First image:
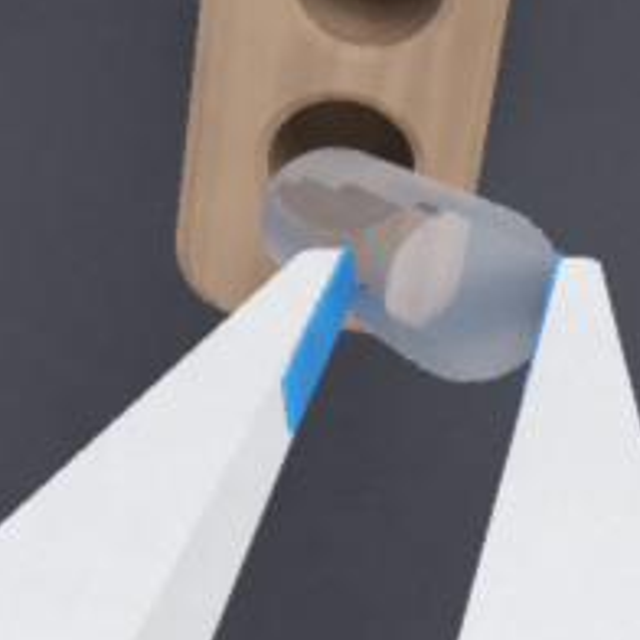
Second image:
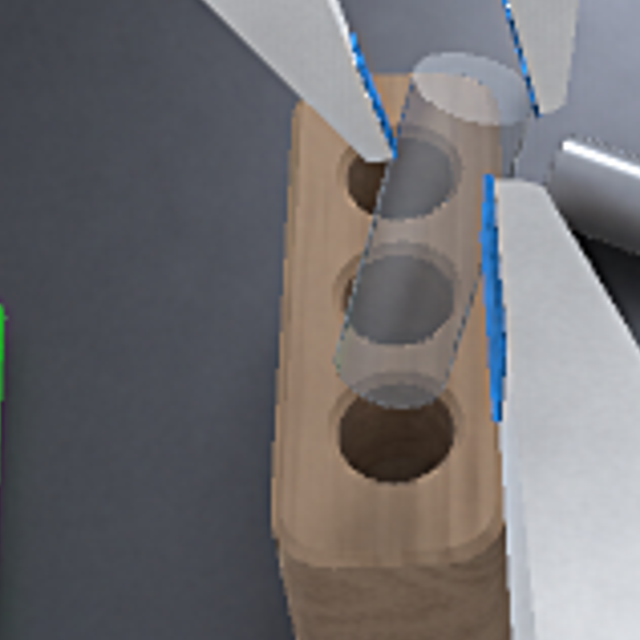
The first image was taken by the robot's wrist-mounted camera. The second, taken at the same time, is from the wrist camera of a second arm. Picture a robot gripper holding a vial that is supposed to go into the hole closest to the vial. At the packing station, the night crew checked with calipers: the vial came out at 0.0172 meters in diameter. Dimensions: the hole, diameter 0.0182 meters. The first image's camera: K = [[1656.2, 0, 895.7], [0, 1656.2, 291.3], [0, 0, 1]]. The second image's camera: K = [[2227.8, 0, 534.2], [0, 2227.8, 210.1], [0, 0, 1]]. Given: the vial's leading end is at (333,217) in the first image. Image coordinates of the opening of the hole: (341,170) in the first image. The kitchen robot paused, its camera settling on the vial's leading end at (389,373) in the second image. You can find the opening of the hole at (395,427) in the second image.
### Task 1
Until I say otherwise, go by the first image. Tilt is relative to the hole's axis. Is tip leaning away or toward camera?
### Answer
away
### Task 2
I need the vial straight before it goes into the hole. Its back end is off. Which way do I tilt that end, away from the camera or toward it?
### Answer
Away from the camera.
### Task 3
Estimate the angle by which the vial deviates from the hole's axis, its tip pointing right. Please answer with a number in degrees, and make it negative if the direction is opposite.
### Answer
-16
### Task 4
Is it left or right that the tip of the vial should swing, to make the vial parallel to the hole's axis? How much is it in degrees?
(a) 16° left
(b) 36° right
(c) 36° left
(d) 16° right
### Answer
d
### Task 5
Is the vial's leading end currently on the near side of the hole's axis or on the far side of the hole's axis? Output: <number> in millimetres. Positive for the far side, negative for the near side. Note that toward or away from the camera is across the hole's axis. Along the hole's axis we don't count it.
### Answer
0
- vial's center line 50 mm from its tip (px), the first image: (470,290)
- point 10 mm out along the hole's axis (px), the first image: (335,199)
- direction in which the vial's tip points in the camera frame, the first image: [-0.54, -0.18, 0.82]
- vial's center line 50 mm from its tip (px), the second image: (471,97)
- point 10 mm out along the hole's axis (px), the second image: (391,391)
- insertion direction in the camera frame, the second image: [0.02, 0.62, 0.78]
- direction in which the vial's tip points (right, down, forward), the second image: [-0.26, 0.79, 0.55]
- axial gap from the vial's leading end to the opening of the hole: 15 mm
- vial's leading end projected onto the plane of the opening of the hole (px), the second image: (396,429)
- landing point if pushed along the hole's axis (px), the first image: (341,173)
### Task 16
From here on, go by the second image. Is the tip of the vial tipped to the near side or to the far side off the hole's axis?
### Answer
near side
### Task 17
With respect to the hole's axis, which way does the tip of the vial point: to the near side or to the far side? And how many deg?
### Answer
near side, 15°
